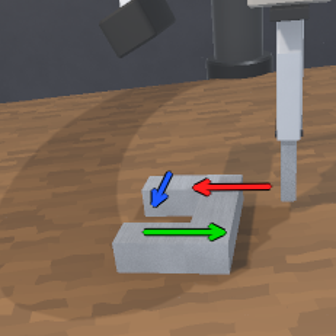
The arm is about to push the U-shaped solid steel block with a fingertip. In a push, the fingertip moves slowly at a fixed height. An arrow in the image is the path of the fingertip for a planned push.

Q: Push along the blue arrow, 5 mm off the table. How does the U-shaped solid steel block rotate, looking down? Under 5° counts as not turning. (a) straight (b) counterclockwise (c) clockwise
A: b
